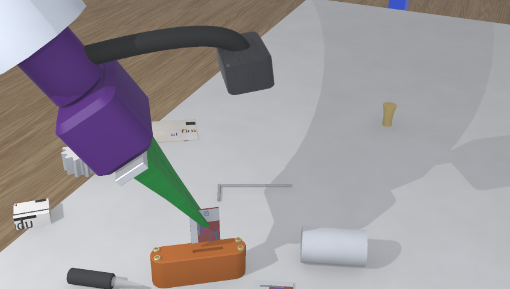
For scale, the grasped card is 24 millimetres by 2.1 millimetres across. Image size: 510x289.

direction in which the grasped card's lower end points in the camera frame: [0.01, 0.88, 0.48]
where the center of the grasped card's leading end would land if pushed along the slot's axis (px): (206, 248)
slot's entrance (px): (207, 249)
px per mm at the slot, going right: 1.2

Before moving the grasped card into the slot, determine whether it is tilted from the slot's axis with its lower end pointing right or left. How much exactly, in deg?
2 degrees right
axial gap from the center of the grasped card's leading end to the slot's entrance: 7.7 mm
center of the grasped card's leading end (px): (205, 241)
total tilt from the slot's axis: 2 degrees
